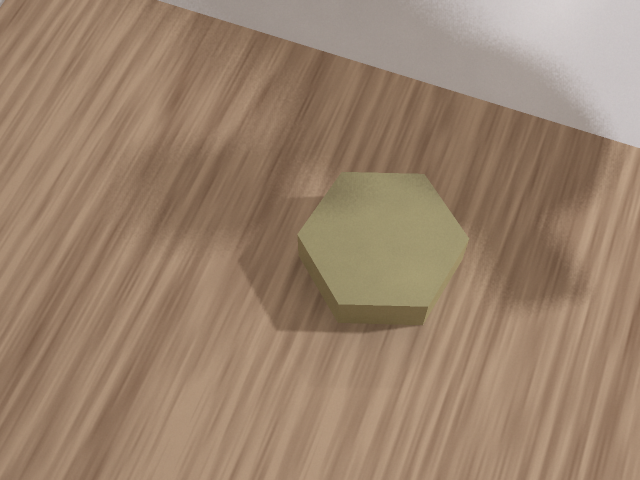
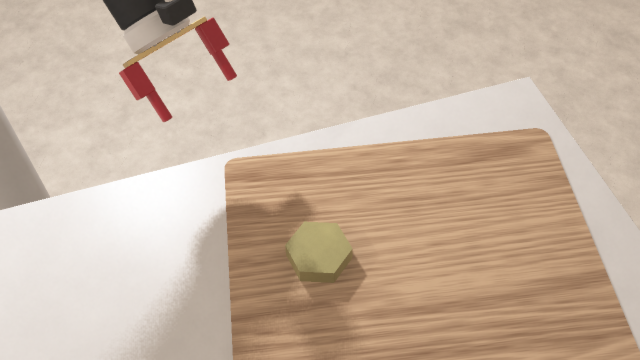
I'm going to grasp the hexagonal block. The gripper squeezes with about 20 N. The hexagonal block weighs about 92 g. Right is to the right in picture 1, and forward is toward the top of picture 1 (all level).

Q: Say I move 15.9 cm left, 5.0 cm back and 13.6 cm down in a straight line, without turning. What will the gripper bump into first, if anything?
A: The table
